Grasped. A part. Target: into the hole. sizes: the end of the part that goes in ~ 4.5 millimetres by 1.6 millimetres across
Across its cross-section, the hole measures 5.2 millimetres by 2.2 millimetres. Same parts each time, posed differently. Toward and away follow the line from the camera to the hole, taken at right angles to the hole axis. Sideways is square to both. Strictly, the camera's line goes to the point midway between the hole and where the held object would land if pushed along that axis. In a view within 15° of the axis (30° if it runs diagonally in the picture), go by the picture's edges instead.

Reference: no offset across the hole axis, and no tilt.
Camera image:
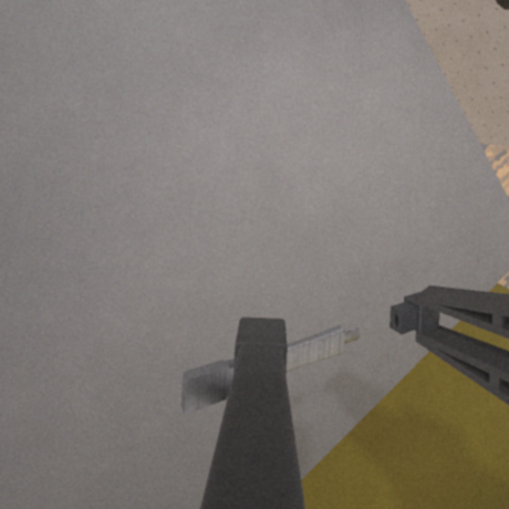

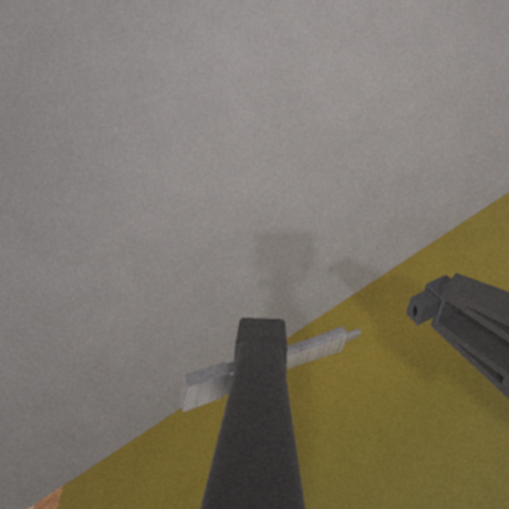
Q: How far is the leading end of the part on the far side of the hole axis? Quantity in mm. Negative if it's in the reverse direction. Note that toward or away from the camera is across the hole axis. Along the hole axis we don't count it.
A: 7.3
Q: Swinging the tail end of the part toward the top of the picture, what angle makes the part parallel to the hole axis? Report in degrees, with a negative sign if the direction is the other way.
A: -5
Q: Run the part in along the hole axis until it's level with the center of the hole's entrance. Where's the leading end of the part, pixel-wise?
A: (401, 312)

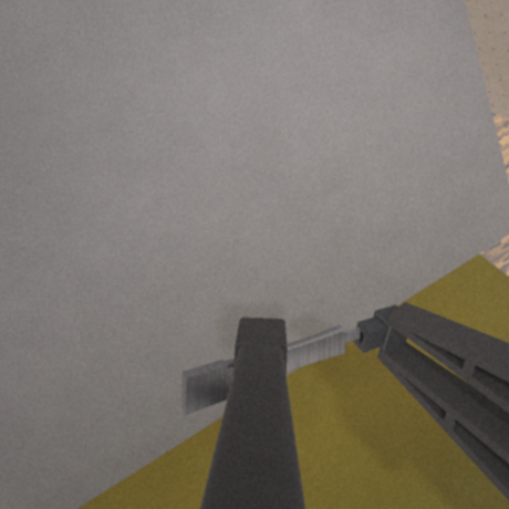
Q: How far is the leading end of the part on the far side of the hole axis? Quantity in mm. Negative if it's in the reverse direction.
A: -2.1
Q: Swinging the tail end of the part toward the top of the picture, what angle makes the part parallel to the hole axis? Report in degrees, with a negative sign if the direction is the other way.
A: 1
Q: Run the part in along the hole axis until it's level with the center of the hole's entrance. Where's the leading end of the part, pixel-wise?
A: (362, 331)

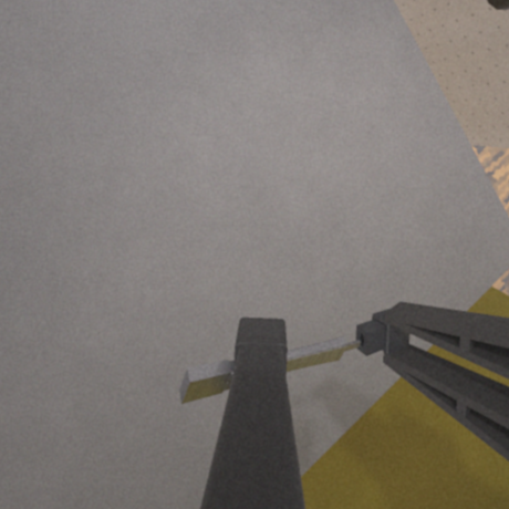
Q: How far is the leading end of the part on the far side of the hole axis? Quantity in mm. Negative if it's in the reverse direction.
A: -0.9
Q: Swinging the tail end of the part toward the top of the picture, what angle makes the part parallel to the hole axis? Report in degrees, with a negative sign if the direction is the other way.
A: -4
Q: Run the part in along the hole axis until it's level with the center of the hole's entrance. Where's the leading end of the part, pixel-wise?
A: (363, 342)

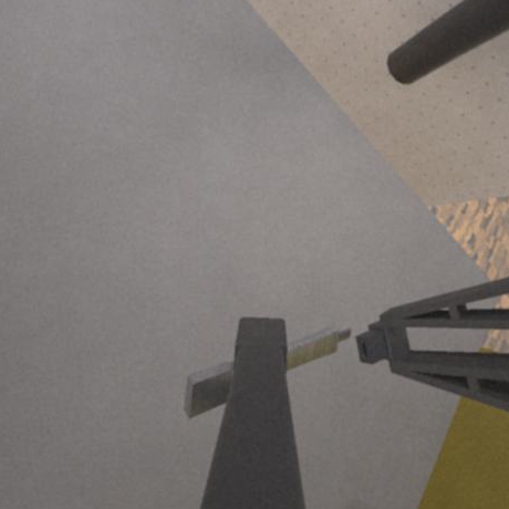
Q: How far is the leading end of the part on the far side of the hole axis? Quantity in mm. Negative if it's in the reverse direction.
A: 1.3
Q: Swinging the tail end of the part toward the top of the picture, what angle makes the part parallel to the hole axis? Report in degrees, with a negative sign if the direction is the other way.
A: 0
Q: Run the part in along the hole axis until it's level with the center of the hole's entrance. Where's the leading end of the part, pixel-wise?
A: (353, 330)

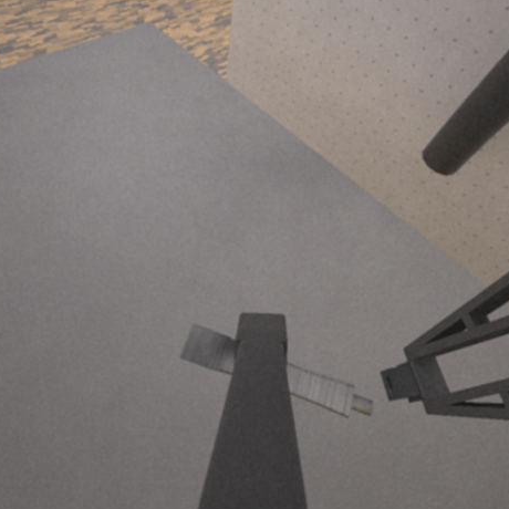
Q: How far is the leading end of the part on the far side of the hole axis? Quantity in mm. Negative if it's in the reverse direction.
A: -0.8
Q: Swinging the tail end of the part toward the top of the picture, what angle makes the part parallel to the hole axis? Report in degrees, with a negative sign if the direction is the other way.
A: -21
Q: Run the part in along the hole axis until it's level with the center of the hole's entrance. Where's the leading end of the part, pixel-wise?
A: (396, 403)

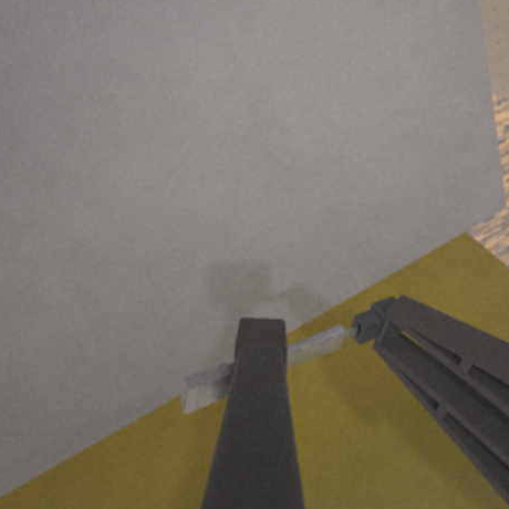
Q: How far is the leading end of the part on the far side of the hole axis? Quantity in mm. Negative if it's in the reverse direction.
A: 0.2
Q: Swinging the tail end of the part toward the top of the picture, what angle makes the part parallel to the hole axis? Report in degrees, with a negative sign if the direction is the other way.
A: 0
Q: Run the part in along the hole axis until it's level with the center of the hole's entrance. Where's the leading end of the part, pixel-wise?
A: (357, 330)

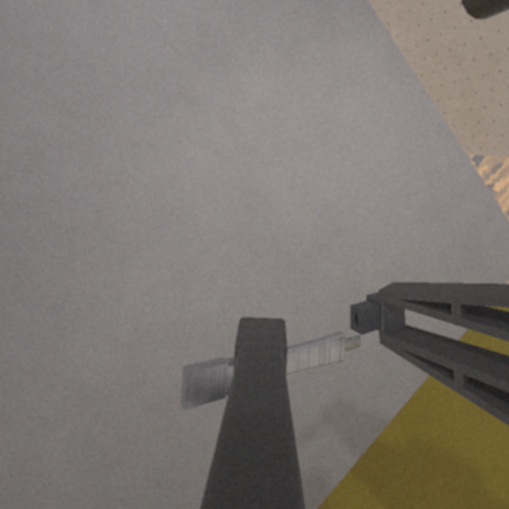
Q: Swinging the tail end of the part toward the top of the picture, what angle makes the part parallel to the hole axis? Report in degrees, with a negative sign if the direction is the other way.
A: -3
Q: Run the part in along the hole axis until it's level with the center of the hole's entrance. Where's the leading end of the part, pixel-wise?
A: (359, 341)
